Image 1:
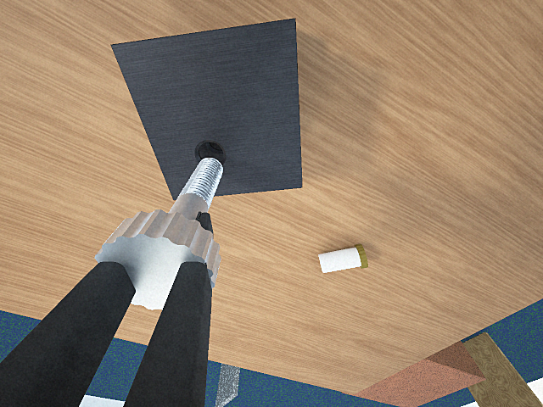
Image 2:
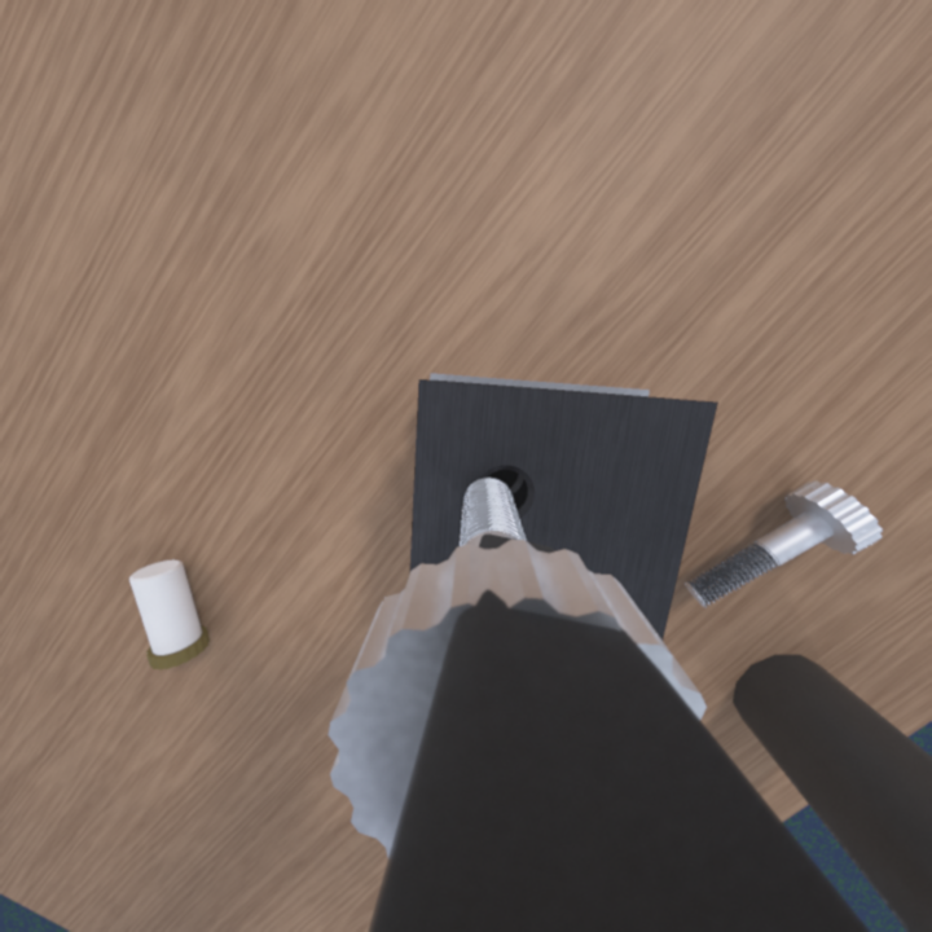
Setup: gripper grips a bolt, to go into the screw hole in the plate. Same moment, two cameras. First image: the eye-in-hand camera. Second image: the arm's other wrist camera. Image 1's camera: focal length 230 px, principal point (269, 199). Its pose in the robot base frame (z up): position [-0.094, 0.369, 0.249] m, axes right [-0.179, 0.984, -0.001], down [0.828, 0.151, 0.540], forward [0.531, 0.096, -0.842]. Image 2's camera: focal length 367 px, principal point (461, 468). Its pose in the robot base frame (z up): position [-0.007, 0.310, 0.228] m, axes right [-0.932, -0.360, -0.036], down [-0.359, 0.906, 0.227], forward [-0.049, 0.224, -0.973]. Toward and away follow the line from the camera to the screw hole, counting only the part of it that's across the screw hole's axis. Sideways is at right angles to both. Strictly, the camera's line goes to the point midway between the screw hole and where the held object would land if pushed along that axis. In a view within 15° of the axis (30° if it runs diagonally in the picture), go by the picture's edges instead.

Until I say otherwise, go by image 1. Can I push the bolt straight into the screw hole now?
Not yet. Move the bolt 4.3 mm to the left and 4.5 mm nearer to the camera. Then push it straight in.
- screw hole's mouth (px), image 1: (210, 155)
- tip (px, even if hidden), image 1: (211, 168)
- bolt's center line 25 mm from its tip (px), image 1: (201, 187)
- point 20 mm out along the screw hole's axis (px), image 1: (203, 168)
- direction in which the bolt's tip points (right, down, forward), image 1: [0.00, -0.54, 0.84]
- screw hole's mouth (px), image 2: (505, 493)
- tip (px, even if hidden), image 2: (487, 500)
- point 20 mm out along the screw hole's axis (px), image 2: (510, 514)
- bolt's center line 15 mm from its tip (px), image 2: (489, 516)
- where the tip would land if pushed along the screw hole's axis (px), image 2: (487, 493)
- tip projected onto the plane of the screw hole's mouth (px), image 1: (213, 163)
